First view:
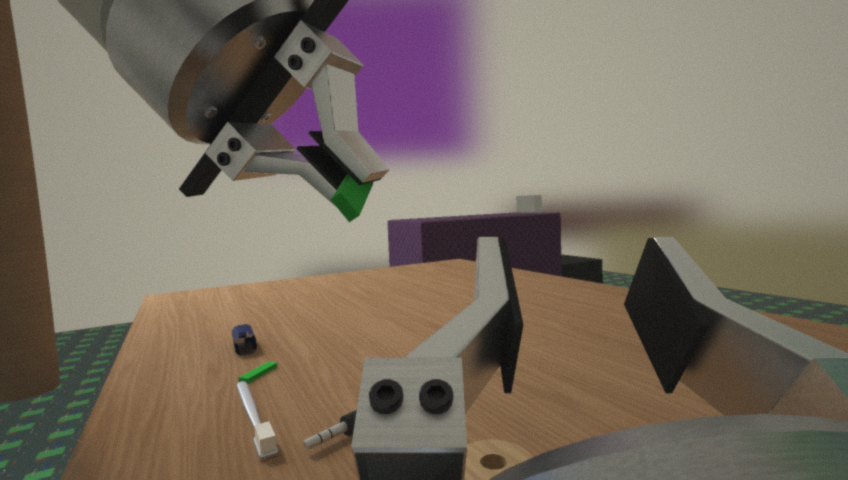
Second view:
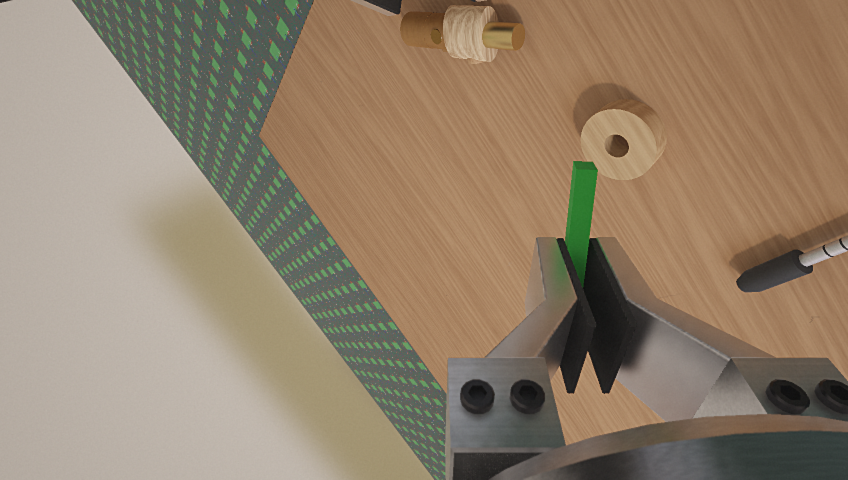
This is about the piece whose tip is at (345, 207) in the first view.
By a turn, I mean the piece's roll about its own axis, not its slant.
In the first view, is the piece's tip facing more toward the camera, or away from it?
toward
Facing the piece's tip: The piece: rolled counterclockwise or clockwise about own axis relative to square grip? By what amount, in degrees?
13° clockwise
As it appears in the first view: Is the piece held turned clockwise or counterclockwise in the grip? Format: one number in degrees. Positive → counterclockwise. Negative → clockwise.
-13
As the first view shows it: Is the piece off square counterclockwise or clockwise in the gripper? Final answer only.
clockwise
